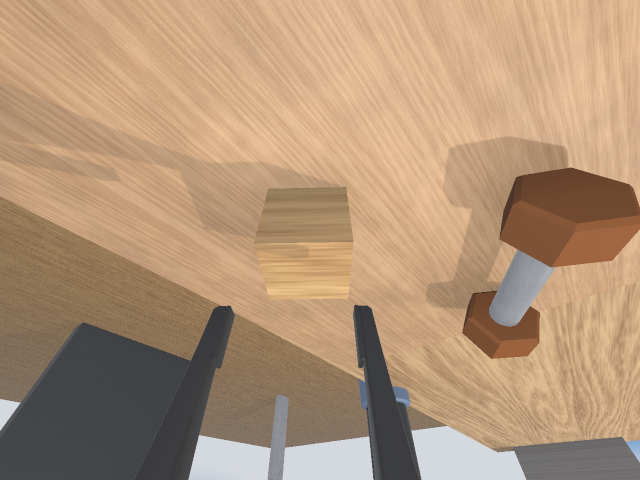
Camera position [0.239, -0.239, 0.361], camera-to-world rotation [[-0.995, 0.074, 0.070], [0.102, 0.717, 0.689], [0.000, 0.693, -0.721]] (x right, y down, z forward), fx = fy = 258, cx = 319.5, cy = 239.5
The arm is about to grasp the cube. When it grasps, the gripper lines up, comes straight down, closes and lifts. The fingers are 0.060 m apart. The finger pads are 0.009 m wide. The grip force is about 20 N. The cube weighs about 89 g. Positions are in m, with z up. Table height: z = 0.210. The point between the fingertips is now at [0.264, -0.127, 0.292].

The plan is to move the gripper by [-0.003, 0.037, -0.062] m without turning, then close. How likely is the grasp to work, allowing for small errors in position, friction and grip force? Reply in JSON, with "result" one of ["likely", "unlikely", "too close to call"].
{"result": "too close to call"}

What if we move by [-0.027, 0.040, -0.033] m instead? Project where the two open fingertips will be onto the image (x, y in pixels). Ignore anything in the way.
[302, 296] and [389, 296]

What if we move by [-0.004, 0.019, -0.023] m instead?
[259, 293] and [357, 292]
